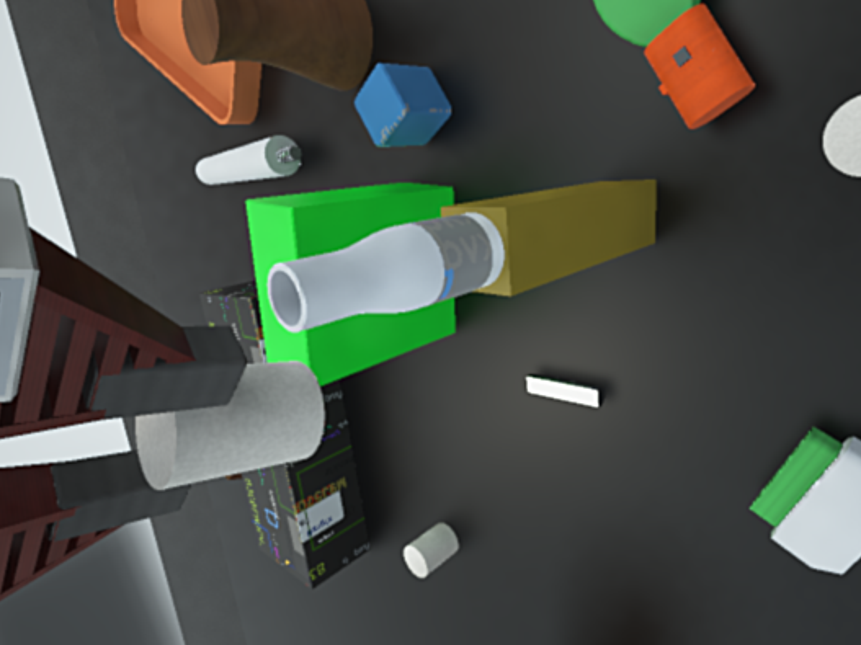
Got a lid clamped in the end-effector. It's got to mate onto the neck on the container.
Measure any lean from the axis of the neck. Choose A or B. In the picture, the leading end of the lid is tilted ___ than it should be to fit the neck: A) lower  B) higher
A
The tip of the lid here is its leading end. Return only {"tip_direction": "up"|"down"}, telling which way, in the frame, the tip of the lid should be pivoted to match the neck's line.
{"tip_direction": "up"}
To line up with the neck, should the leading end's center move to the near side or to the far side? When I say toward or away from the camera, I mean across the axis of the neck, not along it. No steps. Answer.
Near side
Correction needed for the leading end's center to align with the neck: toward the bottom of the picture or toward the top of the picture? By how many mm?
Up, 19 mm
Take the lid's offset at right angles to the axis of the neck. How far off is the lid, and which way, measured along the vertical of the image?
19 mm toward the bottom
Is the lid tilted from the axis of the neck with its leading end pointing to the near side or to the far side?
Far side
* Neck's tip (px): [285, 298]
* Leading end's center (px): [298, 409]
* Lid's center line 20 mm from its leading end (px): [179, 426]
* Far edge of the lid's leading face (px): [274, 413]
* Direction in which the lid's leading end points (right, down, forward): [0.69, 0.00, 0.73]
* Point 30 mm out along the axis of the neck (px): [87, 349]
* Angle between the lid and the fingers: 0°
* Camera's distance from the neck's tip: 10.1 cm
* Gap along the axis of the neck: 2 mm
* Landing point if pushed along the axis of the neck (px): [309, 404]
